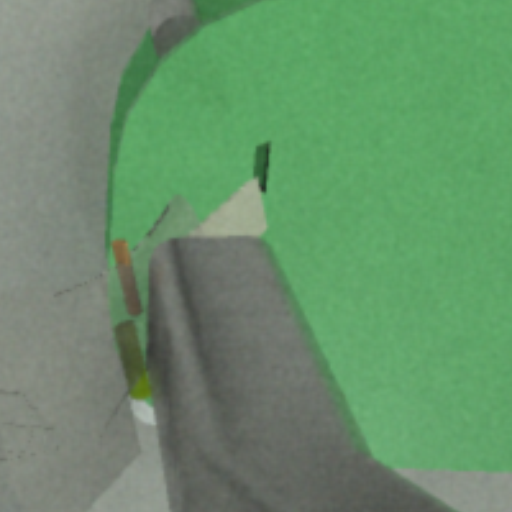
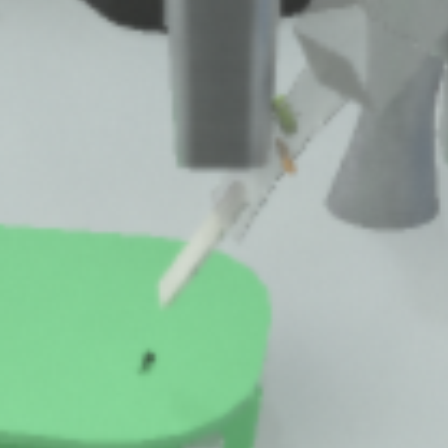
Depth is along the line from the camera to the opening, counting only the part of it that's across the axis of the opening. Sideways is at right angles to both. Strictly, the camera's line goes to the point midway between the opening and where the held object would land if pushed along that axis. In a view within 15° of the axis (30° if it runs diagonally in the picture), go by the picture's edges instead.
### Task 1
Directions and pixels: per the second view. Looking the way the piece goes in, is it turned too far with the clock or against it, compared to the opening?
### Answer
Against it

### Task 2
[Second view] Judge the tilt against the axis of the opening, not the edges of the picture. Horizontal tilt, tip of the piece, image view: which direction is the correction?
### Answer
Right

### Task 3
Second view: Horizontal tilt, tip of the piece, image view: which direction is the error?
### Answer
Left

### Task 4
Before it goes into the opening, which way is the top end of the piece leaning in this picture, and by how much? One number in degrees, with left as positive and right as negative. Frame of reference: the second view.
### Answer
-31°

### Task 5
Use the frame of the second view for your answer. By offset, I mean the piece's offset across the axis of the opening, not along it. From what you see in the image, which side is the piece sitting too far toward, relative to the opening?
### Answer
The right

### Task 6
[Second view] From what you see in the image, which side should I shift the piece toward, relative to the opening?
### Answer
The left

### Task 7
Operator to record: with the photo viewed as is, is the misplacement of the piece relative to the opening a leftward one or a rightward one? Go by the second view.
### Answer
Rightward
